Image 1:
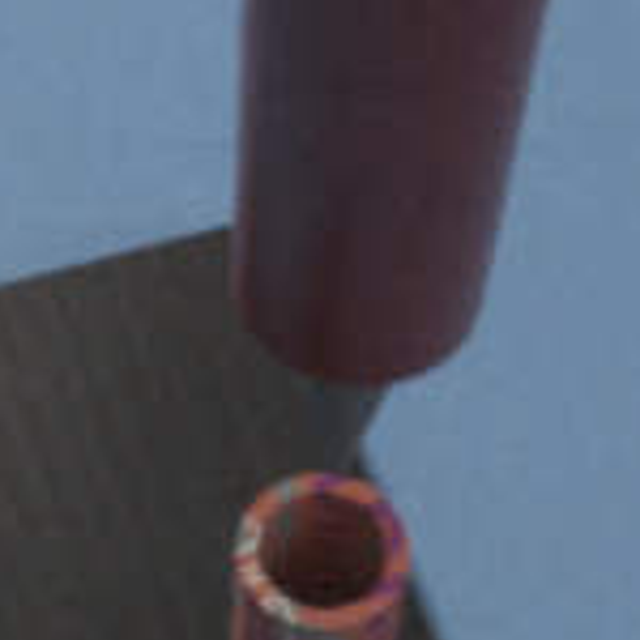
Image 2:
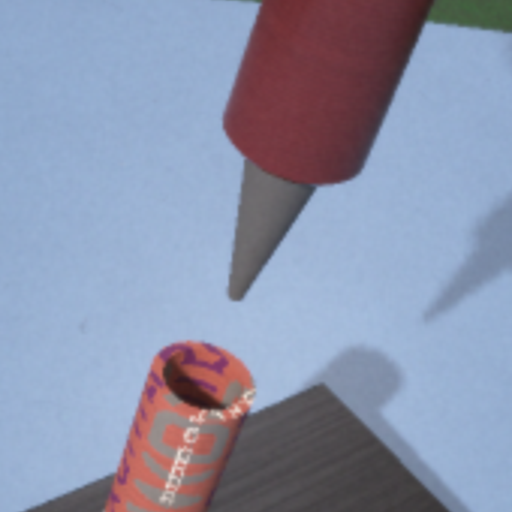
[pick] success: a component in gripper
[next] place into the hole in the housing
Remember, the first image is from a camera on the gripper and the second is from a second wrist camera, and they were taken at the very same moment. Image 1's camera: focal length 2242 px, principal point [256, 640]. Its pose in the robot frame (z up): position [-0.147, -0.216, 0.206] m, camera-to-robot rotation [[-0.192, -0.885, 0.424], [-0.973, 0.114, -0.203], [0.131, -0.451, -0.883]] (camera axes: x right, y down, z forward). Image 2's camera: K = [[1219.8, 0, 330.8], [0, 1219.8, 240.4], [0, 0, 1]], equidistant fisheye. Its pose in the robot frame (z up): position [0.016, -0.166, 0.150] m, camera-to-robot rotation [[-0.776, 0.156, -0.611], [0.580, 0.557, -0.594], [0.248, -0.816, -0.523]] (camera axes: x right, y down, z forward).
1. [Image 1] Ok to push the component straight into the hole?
Yes. It's lined up and straight, so push it straight in.
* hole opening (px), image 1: [323, 549]
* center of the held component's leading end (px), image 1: [336, 460]
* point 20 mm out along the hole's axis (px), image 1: [339, 423]
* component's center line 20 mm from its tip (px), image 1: [354, 312]
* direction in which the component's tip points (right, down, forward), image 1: [-0.03, 0.42, 0.91]
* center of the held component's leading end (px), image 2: [235, 296]
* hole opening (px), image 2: [203, 379]
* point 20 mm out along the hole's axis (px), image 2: [246, 264]
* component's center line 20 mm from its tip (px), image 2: [284, 166]
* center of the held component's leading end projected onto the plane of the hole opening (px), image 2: [204, 378]
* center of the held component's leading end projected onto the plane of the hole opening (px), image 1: [324, 551]

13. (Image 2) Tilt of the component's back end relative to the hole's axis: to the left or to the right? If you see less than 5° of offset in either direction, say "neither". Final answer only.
neither

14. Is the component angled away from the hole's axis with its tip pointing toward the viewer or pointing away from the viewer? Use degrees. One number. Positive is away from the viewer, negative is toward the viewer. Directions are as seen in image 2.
0
